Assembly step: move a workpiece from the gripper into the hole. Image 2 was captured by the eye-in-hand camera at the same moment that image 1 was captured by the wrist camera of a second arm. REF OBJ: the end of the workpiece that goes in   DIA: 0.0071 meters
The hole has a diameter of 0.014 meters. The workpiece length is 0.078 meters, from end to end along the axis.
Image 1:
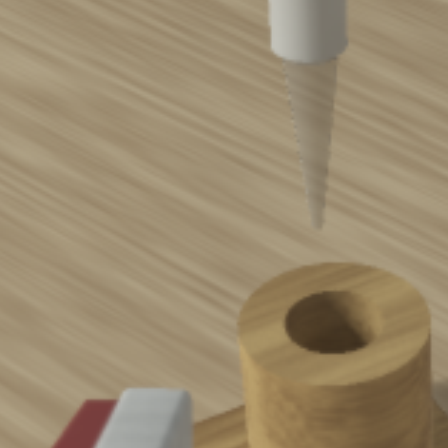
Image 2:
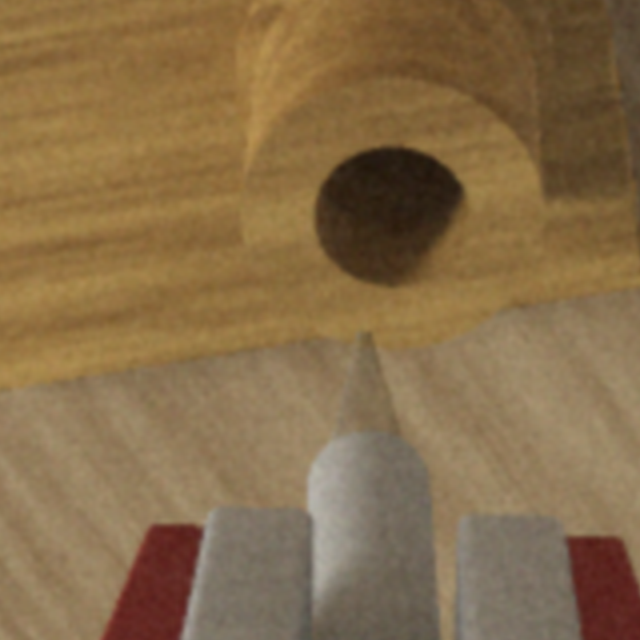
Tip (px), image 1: (317, 227)
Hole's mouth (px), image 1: (334, 321)
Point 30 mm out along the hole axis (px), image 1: (324, 139)
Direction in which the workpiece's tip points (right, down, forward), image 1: [0.00, 0.77, 0.64]
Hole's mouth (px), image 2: (392, 217)
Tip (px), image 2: (364, 338)
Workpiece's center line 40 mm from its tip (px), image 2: (372, 576)
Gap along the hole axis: 18 mm
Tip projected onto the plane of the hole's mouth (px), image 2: (368, 236)
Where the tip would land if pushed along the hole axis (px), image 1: (323, 333)

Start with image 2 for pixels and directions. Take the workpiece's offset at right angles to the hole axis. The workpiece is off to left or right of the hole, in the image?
Left

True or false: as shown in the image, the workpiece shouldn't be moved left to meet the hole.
True

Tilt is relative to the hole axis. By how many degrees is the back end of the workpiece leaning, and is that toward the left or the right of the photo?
1.9°, toward the right.

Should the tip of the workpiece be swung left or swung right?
It should be swung right.

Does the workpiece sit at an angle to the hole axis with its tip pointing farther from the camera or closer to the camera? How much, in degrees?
Farther, 4.8 deg

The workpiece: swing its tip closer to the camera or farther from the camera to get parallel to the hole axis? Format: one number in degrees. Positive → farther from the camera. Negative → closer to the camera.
-4.8

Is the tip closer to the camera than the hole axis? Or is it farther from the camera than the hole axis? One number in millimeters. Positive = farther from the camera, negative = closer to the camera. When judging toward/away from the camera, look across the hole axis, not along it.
2

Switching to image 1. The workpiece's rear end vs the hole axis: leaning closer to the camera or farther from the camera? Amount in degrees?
Farther, 5.1 deg

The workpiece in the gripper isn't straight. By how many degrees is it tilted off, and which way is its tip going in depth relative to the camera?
5.1°, tip toward the camera
